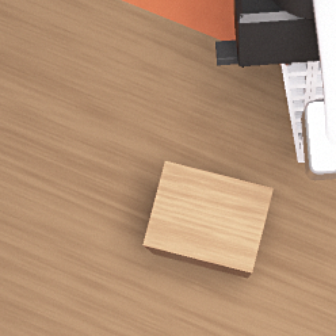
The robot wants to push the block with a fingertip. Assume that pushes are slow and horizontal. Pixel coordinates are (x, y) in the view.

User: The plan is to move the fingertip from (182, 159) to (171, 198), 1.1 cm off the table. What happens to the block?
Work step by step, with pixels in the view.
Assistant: In the view, it goes mostly down.
The center of mass is at (209, 223). Projected to the push's height, it's at (209, 228).
The push's line passes left of the center of mass.
Pushing down, left of the center of mass, turns it counterclockwise.
Answer: It slides, and turns counterclockwise by about 15° (seen from above).
